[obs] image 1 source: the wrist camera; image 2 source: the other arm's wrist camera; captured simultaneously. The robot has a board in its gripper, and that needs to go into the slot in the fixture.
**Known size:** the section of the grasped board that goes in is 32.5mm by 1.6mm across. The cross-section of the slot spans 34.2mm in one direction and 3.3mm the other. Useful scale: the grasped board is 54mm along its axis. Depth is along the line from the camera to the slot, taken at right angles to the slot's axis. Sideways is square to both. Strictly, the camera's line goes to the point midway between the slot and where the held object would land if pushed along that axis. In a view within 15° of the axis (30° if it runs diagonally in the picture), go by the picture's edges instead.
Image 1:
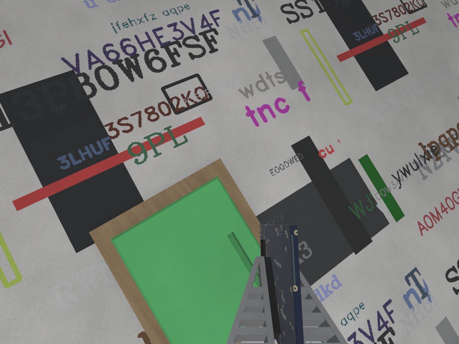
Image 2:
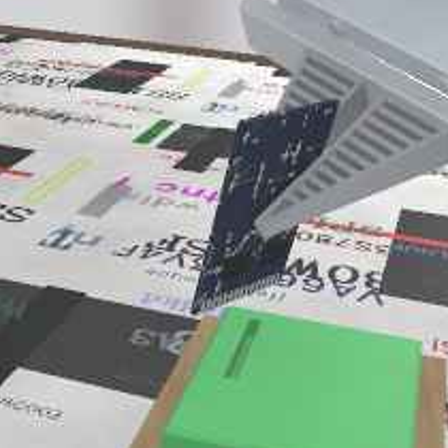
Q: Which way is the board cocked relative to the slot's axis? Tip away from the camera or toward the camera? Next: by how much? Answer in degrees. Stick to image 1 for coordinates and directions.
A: Away, 11°
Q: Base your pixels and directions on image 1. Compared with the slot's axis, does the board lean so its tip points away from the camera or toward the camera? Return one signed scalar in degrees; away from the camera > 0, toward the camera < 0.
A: 11
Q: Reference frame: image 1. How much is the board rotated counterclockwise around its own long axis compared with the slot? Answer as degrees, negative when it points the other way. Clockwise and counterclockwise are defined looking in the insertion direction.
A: -32
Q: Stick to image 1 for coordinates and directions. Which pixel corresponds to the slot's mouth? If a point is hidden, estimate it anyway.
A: [248, 263]
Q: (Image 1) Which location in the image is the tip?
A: [262, 262]
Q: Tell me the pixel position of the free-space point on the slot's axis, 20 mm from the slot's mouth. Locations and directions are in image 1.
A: [262, 272]
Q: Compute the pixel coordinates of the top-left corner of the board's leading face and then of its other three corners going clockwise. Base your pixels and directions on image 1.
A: [259, 224], [263, 224], [265, 303], [261, 303]
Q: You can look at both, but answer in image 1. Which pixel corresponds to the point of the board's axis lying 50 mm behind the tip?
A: [292, 299]
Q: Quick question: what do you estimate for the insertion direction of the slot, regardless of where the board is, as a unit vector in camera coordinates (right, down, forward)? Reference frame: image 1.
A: [-0.21, 0.19, 0.96]
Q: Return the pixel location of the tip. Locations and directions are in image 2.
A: [236, 297]
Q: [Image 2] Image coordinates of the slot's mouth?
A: [243, 346]
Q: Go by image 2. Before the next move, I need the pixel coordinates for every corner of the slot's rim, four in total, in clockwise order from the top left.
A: [250, 317], [261, 319], [236, 378], [223, 376]
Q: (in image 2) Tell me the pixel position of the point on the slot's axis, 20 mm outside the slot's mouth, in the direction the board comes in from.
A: [251, 281]
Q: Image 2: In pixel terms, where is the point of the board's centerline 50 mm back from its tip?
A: [287, 126]
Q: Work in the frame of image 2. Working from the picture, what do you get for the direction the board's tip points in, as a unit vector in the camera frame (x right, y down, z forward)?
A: [-0.17, 0.75, 0.64]
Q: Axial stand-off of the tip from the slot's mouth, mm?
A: 15 mm
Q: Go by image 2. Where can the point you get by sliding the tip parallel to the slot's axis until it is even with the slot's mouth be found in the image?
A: [231, 346]
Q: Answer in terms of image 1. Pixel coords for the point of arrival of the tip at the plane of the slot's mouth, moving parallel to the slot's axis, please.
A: [251, 256]
